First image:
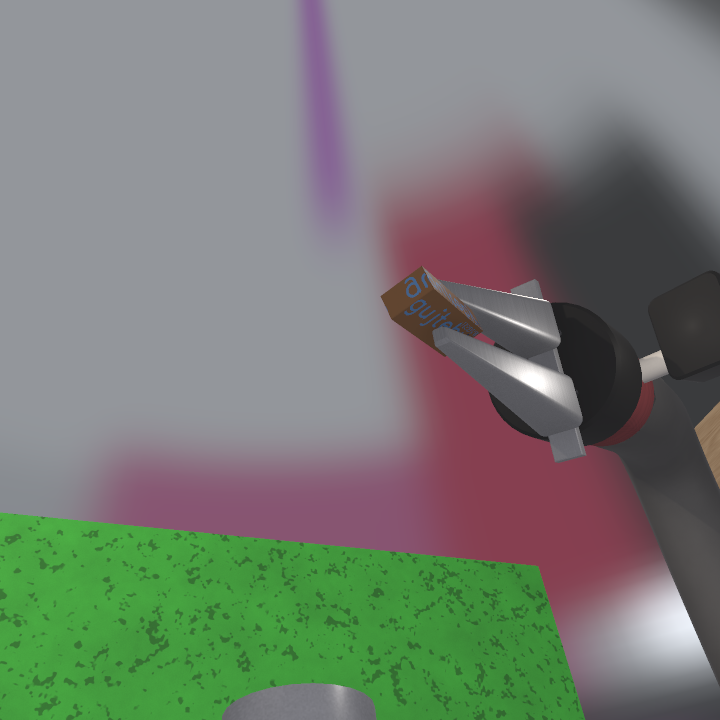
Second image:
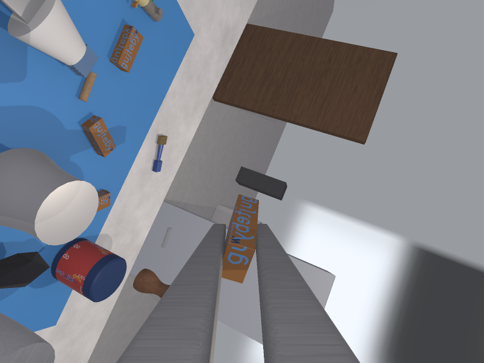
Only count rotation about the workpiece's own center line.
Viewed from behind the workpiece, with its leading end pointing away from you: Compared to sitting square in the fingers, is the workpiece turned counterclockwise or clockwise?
Clockwise
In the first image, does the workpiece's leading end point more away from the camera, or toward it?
Toward
